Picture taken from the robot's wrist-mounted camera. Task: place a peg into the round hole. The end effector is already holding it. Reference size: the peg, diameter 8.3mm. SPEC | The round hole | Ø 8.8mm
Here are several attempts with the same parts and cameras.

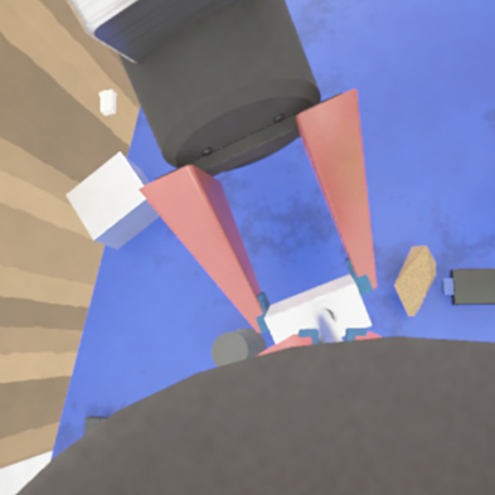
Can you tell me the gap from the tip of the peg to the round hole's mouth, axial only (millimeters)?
2.5

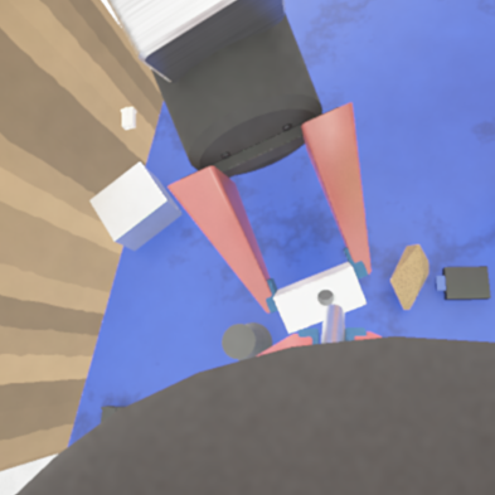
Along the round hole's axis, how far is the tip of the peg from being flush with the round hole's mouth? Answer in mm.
Hard to tell from nearly end-on: about 19 to 36 mm. A look from the side would settle it.

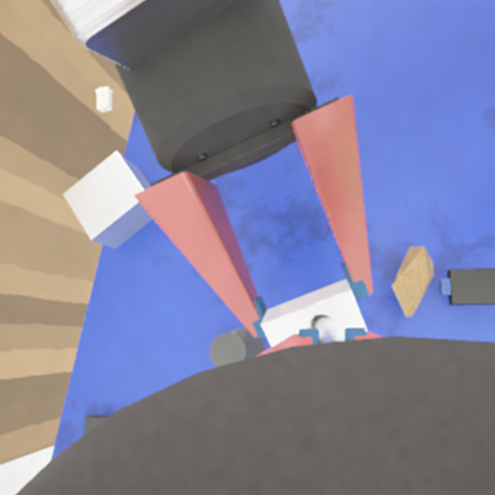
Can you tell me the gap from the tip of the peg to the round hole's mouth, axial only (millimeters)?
2.8

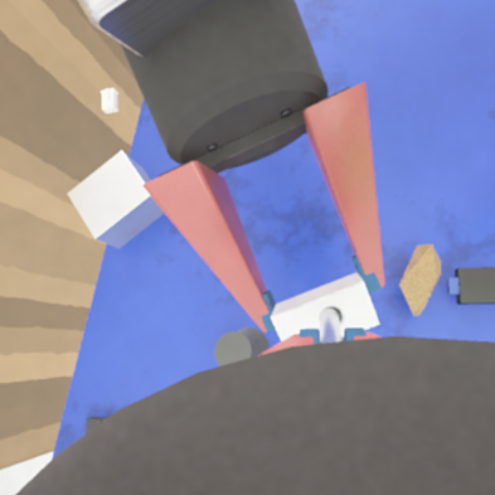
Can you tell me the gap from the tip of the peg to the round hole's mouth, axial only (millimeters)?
0.1

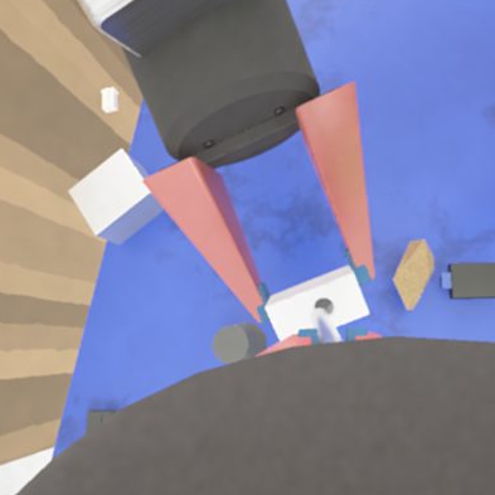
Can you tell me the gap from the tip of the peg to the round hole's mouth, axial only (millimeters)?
6.9

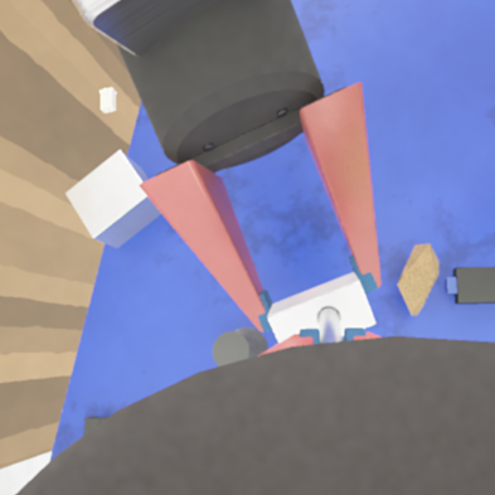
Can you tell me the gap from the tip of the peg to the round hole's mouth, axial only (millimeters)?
0.2

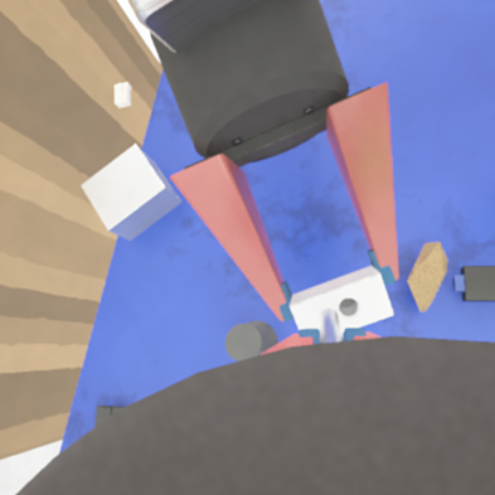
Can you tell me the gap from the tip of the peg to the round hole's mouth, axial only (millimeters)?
7.2

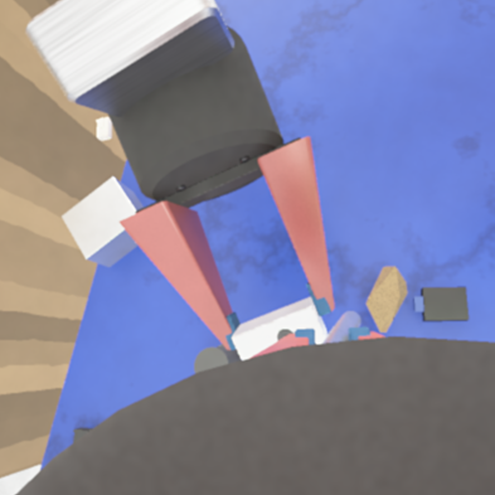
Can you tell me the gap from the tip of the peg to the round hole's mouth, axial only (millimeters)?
15.8
